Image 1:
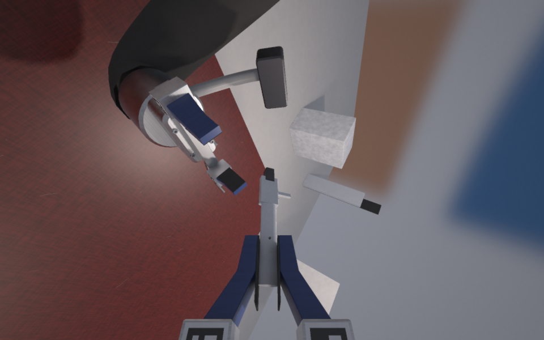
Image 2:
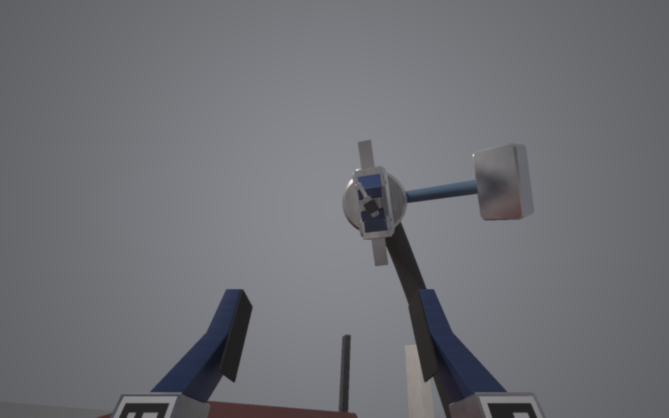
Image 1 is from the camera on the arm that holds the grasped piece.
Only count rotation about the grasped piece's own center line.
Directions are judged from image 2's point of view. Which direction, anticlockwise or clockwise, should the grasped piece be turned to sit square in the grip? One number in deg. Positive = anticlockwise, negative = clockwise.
-20.1
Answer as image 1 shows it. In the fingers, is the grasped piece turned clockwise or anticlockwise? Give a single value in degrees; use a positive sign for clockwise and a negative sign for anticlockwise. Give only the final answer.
20.1
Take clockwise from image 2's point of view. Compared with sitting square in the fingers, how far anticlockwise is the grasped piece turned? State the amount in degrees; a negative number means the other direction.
20.1
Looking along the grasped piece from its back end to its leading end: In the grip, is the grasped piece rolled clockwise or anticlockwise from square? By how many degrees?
20.1° clockwise
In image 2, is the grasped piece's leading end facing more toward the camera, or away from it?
Toward
